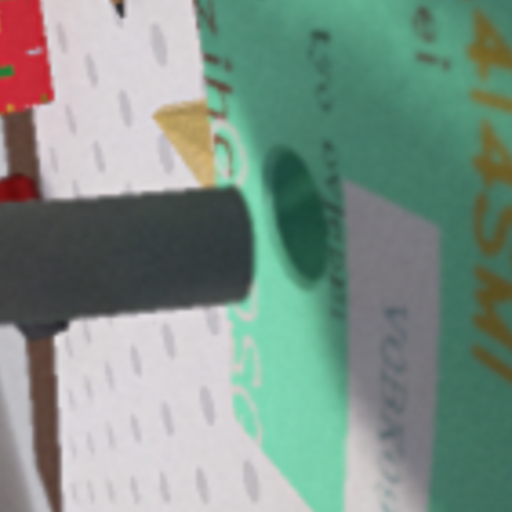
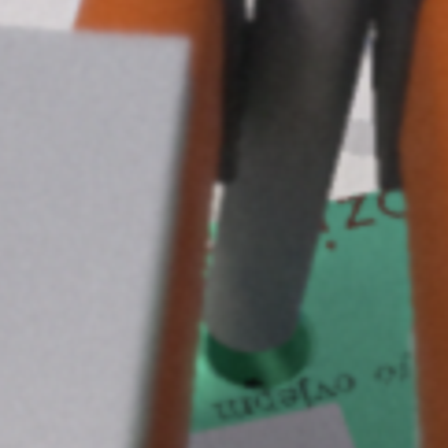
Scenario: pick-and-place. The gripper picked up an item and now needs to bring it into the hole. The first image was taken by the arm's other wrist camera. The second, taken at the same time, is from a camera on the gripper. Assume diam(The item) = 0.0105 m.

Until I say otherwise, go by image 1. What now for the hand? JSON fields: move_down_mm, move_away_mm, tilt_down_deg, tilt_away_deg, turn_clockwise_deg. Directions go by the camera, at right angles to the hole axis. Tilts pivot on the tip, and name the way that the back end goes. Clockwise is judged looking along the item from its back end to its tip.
{"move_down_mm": -0.9, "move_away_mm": -0.7, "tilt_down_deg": 9, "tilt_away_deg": -1, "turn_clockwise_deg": 0}
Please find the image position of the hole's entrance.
[293, 218]
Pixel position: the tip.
[235, 244]
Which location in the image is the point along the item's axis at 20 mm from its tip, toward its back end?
[15, 263]
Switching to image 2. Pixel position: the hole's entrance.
[258, 341]
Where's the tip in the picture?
[249, 314]
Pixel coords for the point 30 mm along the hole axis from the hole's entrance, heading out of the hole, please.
[267, 174]
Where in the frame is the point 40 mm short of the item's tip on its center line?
[310, 20]
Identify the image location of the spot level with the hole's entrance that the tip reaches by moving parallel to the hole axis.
[248, 341]
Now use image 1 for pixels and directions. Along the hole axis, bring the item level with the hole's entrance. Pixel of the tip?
[292, 228]
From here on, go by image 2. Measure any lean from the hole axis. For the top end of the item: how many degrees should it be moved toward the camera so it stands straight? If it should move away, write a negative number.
+7°
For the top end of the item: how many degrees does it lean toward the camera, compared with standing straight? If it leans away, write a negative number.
-7°
